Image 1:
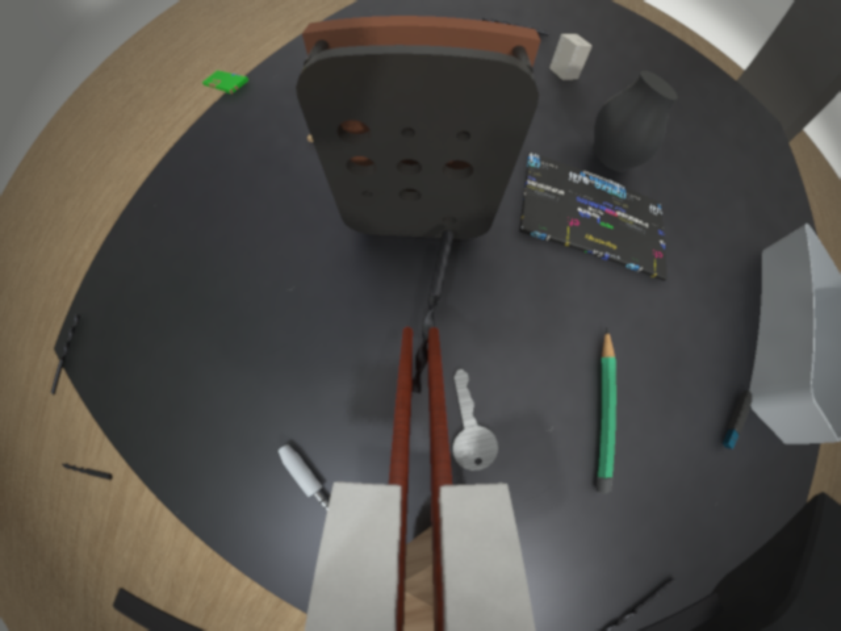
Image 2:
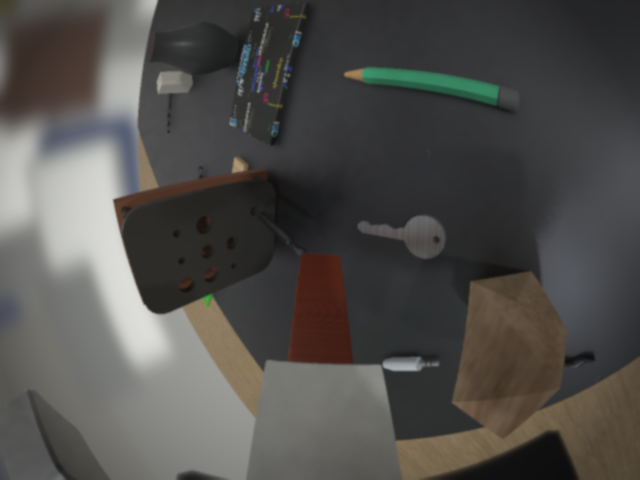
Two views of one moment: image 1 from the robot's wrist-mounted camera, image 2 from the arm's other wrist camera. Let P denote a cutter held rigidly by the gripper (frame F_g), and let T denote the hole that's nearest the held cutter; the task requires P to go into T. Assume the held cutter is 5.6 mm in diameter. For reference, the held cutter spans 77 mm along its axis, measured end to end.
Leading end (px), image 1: [447, 232]
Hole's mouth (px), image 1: [449, 220]
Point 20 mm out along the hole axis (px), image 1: [448, 255]
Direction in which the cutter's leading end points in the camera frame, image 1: [0.20, -0.93, 0.31]
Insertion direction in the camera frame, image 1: [0.06, -0.96, 0.26]
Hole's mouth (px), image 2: [254, 211]
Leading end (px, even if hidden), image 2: [260, 215]
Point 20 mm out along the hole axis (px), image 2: [271, 220]
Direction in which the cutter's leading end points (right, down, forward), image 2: [-0.68, -0.53, 0.51]
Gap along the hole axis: 7.5 mm
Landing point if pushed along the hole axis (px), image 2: [254, 212]
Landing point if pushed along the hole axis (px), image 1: [448, 220]
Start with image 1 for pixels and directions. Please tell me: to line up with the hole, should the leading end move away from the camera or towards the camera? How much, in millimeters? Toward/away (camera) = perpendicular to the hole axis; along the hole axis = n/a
Away, 0.1 mm
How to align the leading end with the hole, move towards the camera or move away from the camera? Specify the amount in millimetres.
Away, 0.1 mm
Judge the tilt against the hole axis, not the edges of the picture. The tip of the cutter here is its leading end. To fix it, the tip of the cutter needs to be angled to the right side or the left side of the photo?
It needs to be angled to the left side.
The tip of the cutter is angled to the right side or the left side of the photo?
It is angled to the right side.
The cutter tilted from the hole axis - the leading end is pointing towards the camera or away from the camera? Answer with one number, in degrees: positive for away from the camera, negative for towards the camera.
3.8
